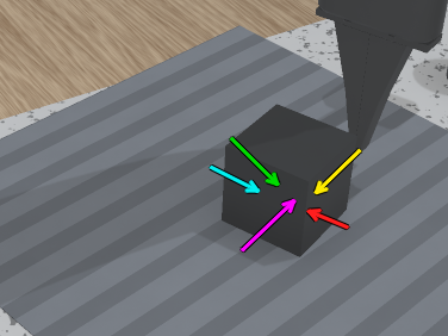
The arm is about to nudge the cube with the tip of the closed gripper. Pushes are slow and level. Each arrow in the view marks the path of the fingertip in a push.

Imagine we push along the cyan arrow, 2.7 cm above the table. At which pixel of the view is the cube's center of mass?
[288, 178]

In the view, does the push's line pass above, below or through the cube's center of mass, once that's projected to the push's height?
Below it

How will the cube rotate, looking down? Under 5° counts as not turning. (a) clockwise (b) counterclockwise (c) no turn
b
